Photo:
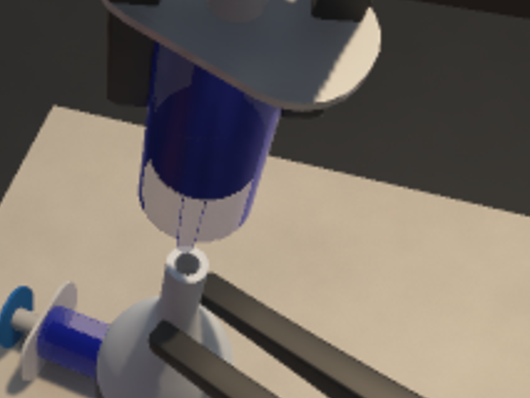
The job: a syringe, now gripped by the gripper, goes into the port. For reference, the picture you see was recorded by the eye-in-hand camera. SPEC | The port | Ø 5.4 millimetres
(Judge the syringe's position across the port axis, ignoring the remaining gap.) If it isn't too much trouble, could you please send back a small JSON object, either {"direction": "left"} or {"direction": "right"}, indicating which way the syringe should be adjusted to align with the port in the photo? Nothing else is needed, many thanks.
{"direction": "right"}

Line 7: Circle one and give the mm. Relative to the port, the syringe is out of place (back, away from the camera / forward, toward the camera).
Forward, toward the camera, 0.9 mm
